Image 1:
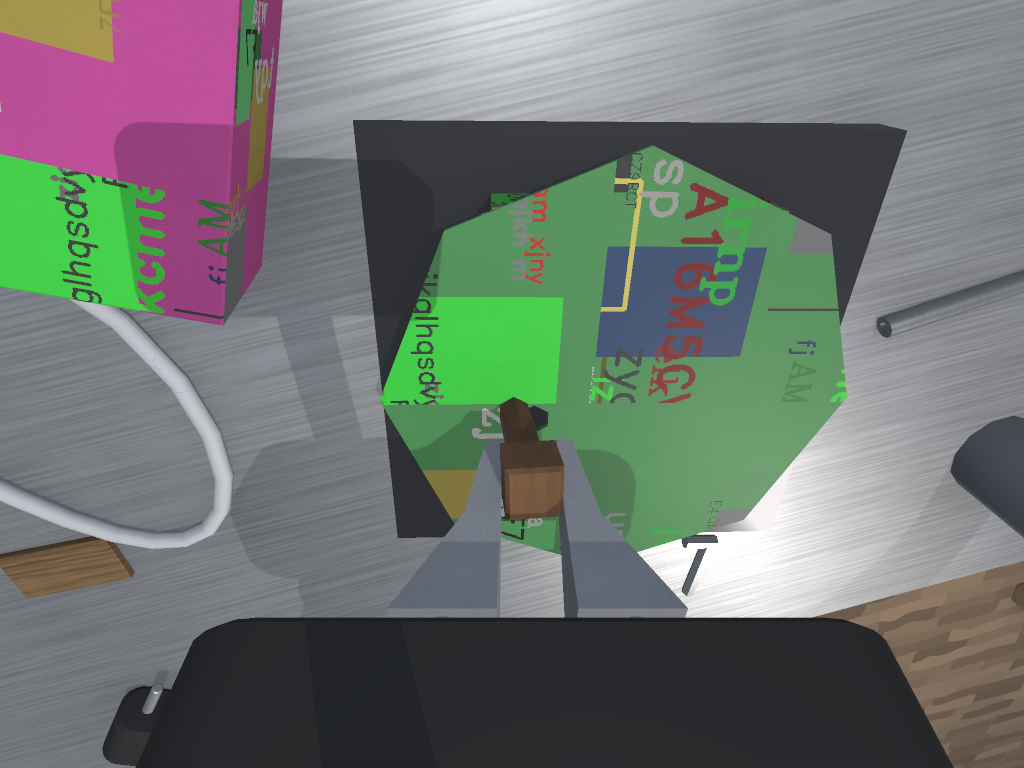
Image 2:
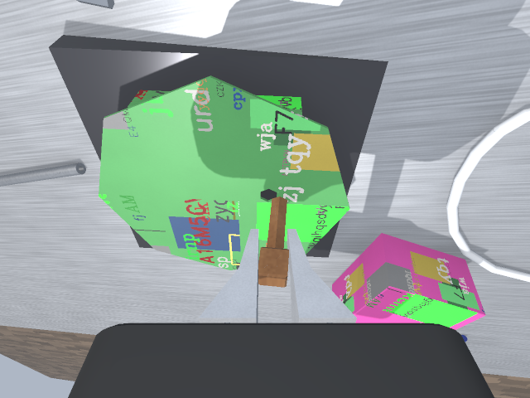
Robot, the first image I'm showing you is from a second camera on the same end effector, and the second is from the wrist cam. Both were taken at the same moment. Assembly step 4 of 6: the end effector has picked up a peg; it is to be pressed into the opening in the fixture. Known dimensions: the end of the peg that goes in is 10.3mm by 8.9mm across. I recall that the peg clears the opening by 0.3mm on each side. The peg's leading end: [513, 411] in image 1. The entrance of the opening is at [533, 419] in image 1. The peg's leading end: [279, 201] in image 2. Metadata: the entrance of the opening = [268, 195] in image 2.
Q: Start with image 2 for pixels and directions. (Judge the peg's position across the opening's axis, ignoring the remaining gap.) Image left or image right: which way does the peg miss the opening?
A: Image right
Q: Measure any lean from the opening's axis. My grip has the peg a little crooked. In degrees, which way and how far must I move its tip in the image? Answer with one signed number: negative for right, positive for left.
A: 3°
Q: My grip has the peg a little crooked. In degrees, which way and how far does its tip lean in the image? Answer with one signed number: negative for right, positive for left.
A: -3°
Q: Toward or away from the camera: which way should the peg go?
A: Toward the camera
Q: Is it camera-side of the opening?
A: No.
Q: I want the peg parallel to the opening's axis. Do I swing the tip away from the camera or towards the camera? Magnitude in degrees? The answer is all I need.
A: Away, 9°
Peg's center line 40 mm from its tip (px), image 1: [530, 477]
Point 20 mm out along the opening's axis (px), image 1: [539, 457]
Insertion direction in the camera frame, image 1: [-0.05, -0.51, 0.86]
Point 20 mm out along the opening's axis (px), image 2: [267, 221]
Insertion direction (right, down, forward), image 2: [0.05, -0.71, 0.70]
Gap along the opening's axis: 0.0009 m
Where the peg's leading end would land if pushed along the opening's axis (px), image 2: [279, 200]
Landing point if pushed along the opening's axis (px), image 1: [513, 410]
